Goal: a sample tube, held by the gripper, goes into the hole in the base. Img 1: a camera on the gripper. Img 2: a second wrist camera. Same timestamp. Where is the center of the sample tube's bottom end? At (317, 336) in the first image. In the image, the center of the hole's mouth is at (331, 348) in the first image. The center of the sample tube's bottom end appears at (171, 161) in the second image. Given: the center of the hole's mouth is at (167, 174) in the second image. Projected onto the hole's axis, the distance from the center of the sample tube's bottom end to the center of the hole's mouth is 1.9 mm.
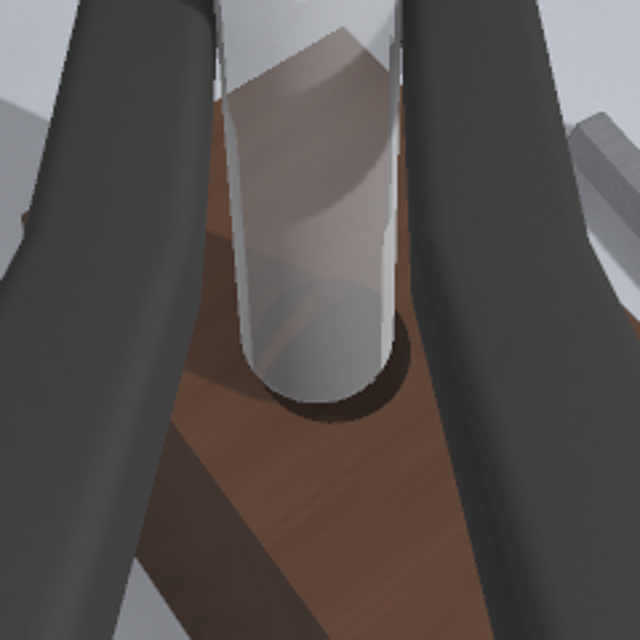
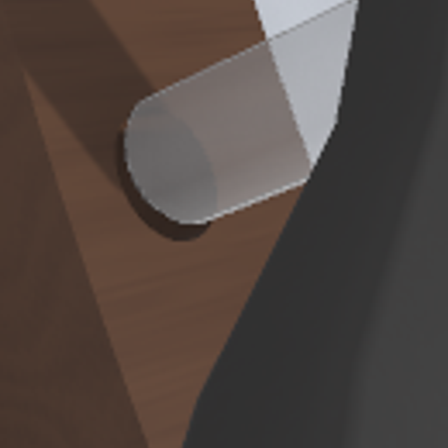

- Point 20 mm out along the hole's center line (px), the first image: (335, 216)
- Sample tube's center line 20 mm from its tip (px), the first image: (313, 207)
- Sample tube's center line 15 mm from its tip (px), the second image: (277, 115)
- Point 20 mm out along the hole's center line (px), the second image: (314, 110)
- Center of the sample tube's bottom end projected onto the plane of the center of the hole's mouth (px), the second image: (158, 167)
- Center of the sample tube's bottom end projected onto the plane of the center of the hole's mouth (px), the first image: (317, 348)
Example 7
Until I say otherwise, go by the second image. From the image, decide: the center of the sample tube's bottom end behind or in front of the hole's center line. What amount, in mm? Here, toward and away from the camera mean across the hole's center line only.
0.9 mm in front
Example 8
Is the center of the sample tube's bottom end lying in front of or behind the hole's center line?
In front
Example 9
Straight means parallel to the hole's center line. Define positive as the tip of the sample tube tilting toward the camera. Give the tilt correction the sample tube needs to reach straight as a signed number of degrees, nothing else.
2
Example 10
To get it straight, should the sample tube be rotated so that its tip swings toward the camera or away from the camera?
Toward the camera
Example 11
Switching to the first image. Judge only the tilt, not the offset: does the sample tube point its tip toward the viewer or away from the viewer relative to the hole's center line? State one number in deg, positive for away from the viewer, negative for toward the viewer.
1
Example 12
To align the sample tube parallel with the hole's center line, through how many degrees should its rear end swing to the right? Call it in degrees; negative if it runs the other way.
1
